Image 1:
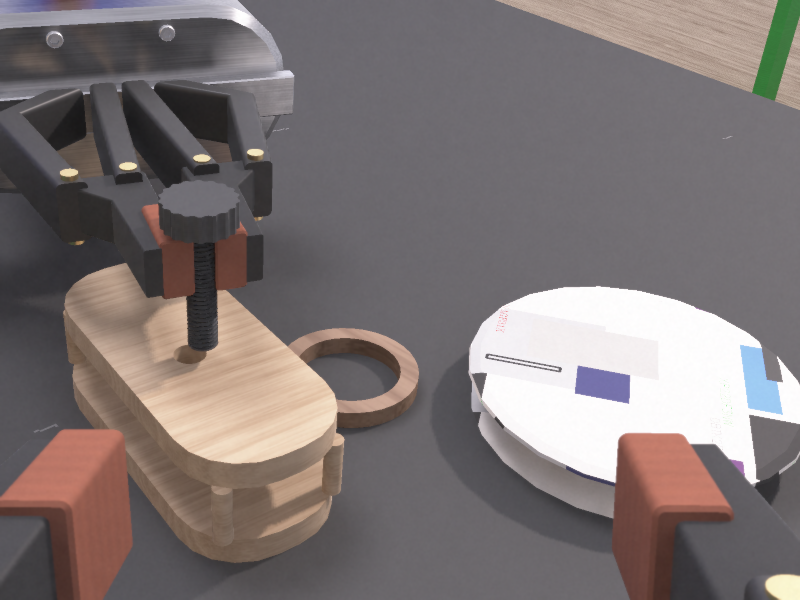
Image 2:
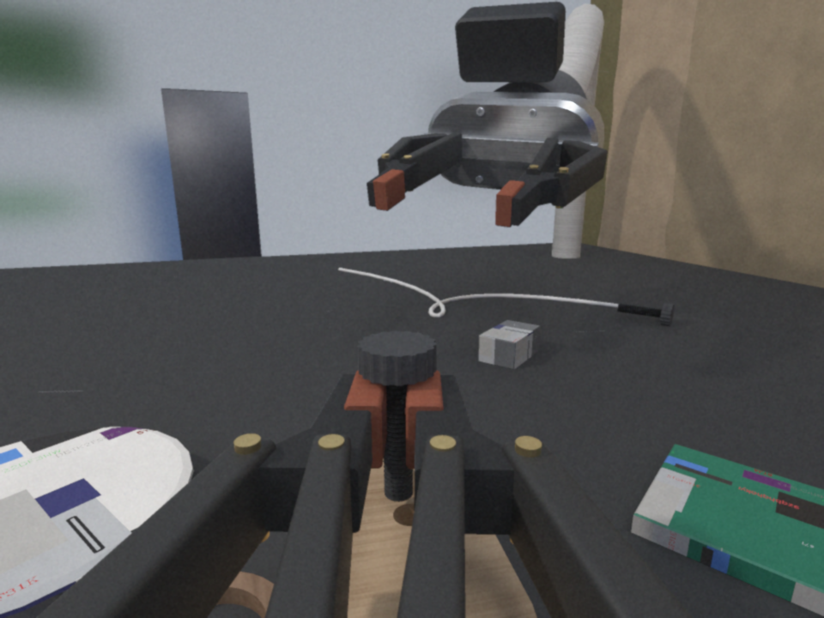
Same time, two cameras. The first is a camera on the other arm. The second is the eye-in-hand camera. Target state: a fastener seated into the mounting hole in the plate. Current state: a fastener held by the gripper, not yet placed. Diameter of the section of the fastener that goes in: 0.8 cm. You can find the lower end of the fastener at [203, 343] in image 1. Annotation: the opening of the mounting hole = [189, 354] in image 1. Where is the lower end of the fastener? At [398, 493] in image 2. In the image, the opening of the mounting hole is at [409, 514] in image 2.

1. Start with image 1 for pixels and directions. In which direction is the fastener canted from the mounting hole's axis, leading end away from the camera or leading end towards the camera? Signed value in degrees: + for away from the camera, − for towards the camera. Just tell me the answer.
0

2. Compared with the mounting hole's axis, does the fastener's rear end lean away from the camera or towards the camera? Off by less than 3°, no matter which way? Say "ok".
ok

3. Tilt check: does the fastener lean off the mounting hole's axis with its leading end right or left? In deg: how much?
0°

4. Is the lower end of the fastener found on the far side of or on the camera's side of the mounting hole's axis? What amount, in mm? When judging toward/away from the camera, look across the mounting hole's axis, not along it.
1.9 mm to the camera's side

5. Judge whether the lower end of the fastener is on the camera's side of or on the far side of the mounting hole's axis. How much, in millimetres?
1.9 mm to the camera's side
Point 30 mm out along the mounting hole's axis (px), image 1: [186, 255]
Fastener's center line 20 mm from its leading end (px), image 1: [201, 277]
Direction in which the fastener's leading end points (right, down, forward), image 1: [-0.08, 0.84, 0.54]
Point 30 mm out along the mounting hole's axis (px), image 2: [409, 410]
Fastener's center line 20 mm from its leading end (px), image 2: [398, 425]
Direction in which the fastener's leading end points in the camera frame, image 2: [0.00, 0.97, 0.26]
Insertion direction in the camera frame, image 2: [0.00, 0.97, 0.26]
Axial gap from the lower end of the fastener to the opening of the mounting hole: 4.6 mm
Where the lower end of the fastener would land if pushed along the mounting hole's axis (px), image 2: [399, 507]
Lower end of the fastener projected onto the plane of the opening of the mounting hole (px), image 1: [203, 357]

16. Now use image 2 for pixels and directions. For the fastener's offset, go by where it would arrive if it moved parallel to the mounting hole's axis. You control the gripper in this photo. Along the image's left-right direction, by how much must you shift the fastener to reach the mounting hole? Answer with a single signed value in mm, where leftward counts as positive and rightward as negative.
-2.8 mm

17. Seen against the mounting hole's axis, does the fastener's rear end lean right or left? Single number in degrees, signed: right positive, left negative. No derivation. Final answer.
0

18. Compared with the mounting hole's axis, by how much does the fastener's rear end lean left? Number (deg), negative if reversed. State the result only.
0
